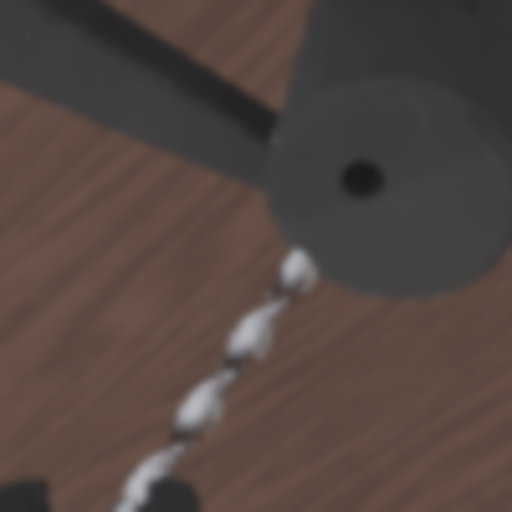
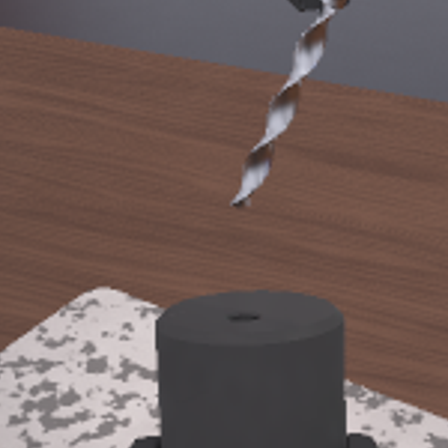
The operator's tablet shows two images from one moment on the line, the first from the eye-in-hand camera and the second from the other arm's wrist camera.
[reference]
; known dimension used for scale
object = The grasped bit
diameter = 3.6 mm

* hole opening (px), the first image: (362, 181)
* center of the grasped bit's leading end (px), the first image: (306, 262)
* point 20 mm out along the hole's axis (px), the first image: (340, 291)
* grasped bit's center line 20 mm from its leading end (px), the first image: (198, 416)
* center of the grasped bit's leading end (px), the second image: (240, 203)
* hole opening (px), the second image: (243, 316)
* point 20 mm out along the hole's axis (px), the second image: (238, 179)
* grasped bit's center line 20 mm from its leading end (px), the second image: (296, 78)
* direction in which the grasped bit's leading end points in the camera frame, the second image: [-0.42, 0.81, 0.41]
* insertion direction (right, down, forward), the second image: [0.01, 0.98, 0.21]
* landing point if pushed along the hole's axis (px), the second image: (244, 323)
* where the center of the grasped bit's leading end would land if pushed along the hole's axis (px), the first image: (327, 170)
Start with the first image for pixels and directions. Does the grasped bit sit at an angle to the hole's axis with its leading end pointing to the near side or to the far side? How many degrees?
22° to the near side
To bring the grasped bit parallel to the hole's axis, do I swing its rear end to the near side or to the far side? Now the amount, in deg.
22° to the near side
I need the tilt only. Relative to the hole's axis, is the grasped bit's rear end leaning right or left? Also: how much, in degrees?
19° left
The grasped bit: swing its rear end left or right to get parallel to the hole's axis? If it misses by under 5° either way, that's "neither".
right
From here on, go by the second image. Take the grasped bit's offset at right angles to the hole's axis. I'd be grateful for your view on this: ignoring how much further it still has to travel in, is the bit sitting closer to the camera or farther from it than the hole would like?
closer
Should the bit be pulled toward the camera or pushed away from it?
pushed
